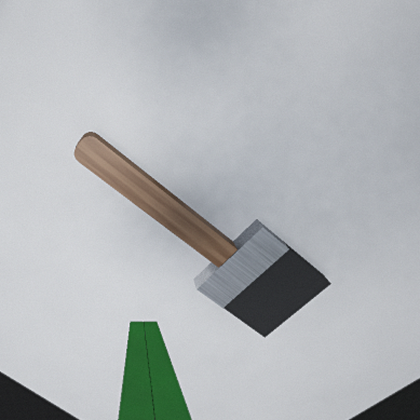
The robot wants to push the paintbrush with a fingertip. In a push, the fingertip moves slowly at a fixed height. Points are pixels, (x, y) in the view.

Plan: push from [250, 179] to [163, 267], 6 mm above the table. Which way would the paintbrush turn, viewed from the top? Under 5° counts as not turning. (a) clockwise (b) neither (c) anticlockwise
c
